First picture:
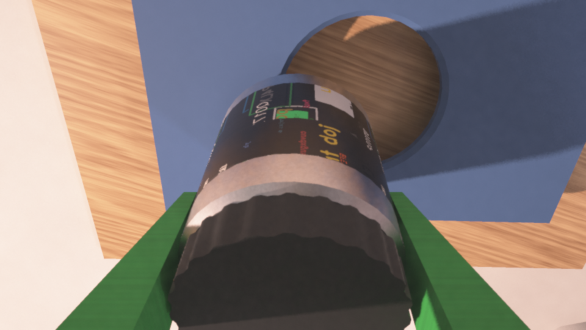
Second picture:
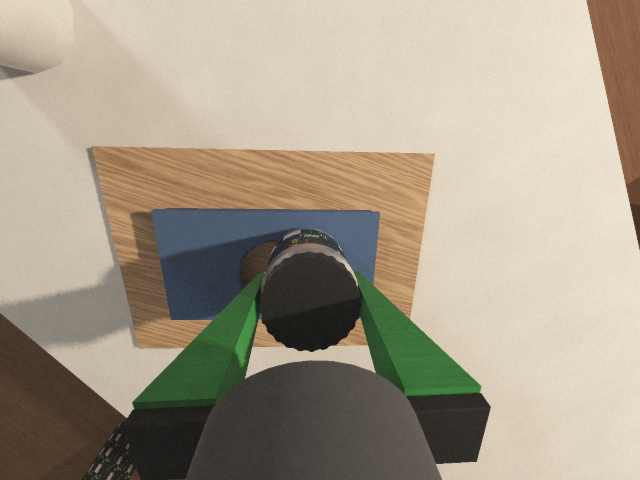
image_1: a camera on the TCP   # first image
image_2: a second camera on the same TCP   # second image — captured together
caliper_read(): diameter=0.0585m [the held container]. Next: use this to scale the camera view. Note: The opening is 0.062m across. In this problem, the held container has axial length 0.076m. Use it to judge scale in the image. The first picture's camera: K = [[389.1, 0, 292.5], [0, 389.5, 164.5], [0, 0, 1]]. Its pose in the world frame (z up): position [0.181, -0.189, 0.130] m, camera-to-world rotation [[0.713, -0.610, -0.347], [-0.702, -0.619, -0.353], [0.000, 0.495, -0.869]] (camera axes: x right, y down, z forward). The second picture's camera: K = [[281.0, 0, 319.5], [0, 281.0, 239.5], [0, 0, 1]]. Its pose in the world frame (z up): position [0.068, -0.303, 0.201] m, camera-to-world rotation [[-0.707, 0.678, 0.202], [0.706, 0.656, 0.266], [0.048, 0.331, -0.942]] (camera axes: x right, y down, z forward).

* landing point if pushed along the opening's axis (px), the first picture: [296, 136]
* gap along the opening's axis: 5.4 mm
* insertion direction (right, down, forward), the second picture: [-0.05, -0.33, 0.94]

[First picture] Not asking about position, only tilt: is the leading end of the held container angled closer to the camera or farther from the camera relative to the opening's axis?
closer
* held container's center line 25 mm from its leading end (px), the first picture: [294, 182]
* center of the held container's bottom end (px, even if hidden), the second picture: [306, 262]
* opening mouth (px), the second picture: [277, 277]
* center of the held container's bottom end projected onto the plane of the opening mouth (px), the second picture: [306, 259]
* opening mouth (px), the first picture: [361, 101]

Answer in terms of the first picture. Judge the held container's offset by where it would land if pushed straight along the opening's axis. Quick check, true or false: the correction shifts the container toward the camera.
True

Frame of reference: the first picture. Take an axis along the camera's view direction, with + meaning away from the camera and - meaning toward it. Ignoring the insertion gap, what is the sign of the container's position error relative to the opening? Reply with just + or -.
+
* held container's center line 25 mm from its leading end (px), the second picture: [307, 273]
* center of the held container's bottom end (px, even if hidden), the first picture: [296, 142]

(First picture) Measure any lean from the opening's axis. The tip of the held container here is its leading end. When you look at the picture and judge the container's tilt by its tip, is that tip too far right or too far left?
The tip is too far right.

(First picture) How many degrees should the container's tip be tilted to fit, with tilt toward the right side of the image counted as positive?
-2.8°
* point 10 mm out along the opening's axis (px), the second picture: [275, 282]
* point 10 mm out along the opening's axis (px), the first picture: [366, 111]

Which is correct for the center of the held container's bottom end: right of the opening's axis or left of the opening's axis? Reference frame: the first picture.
left

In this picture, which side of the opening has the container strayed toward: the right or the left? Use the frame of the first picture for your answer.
It has strayed toward the left.

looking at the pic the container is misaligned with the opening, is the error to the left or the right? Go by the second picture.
to the right

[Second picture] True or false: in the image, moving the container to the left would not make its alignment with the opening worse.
True
